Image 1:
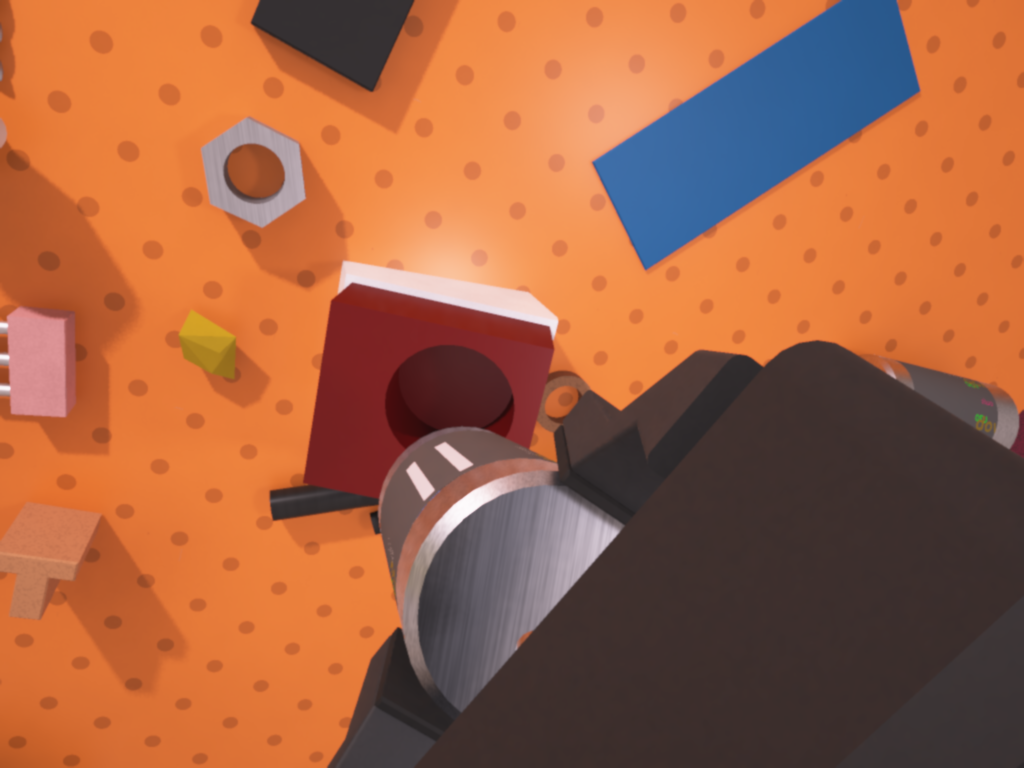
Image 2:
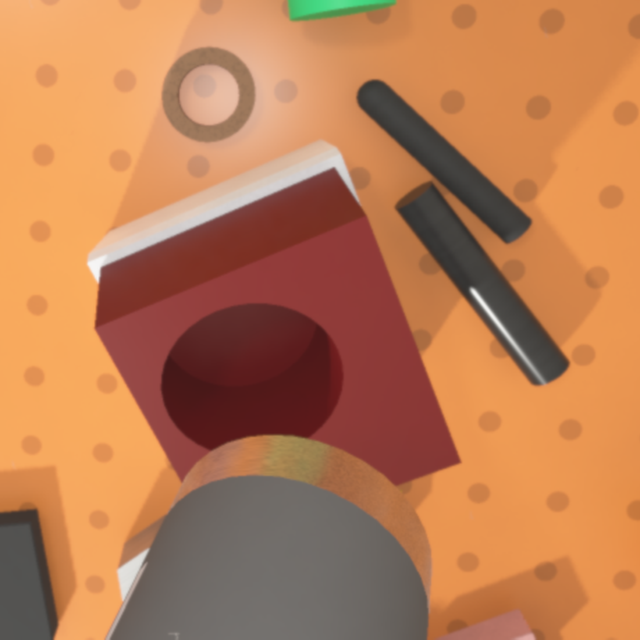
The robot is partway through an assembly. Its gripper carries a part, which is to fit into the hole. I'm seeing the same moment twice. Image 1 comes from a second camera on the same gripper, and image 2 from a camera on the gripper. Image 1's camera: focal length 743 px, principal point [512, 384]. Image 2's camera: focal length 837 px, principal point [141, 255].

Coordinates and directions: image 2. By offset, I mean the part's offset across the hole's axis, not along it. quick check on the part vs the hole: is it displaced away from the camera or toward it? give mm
toward the camera, 9.5 mm
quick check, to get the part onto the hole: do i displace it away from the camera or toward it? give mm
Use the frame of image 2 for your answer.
away from the camera, 9.5 mm
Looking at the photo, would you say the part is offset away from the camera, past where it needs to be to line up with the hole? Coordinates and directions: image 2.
No
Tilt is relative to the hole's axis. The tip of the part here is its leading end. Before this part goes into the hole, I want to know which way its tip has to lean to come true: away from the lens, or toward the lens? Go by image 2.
Toward the lens
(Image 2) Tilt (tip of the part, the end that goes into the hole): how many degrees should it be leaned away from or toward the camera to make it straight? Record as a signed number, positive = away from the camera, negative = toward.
-6°
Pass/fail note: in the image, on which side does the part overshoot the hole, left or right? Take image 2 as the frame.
Right
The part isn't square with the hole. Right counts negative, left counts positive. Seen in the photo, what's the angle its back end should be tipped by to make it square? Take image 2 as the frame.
-20°
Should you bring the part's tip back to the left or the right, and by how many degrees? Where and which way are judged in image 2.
The left, 20°
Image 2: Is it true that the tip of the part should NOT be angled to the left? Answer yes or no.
no
